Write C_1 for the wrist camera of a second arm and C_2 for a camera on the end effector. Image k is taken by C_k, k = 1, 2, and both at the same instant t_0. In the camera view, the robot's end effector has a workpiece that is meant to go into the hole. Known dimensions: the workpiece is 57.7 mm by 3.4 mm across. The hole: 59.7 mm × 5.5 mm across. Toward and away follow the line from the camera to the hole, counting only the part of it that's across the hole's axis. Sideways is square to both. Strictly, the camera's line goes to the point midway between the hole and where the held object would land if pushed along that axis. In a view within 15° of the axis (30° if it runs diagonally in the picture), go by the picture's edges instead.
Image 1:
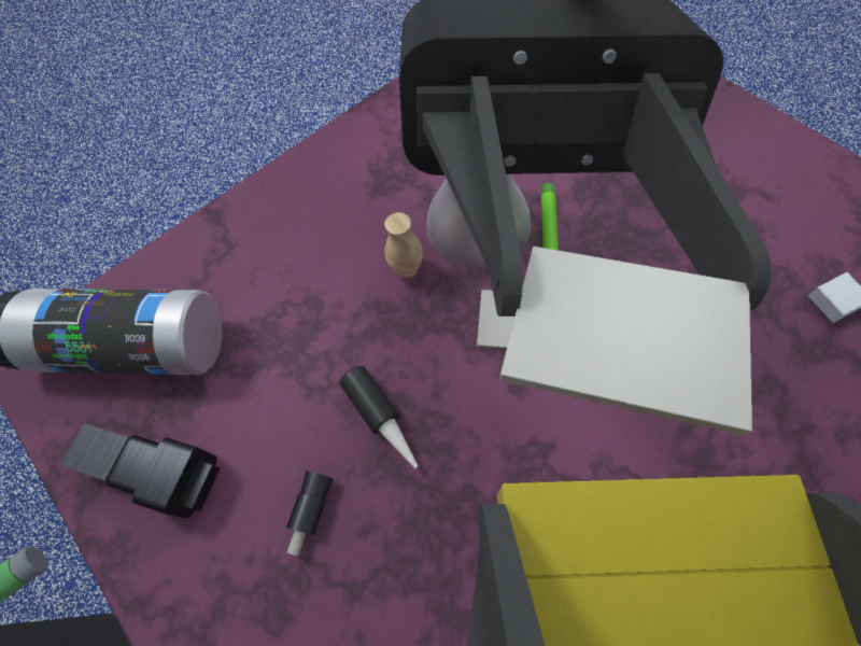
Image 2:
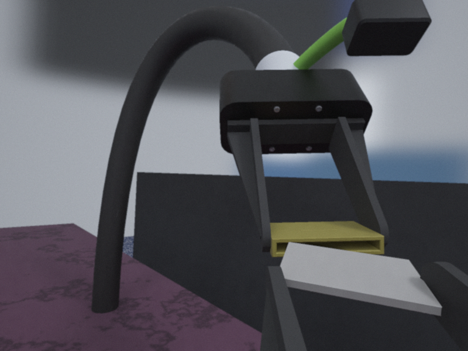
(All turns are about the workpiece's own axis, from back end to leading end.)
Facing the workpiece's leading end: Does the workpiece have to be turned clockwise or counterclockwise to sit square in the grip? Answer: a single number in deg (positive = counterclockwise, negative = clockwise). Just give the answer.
-4
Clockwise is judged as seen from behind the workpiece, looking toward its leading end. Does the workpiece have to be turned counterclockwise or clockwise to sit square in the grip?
Counterclockwise
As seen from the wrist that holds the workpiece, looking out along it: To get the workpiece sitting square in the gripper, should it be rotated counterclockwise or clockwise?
Counterclockwise
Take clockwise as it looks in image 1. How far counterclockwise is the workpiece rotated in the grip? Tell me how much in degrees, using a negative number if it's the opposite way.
4
